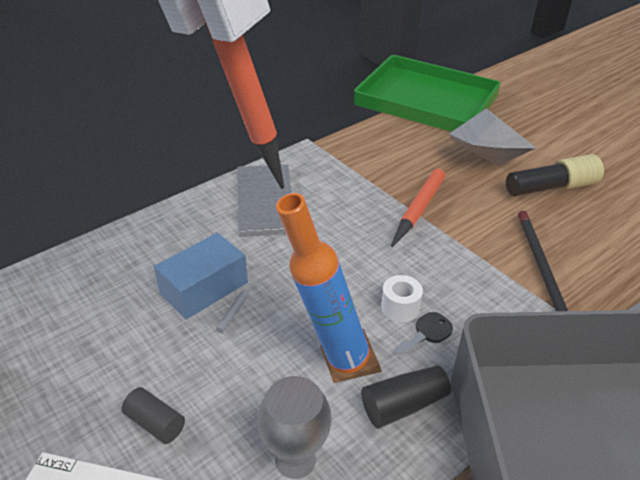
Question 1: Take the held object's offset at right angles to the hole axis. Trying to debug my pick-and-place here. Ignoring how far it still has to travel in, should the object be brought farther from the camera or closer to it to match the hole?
Closer
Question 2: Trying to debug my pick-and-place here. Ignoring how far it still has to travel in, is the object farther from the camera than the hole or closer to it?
Farther
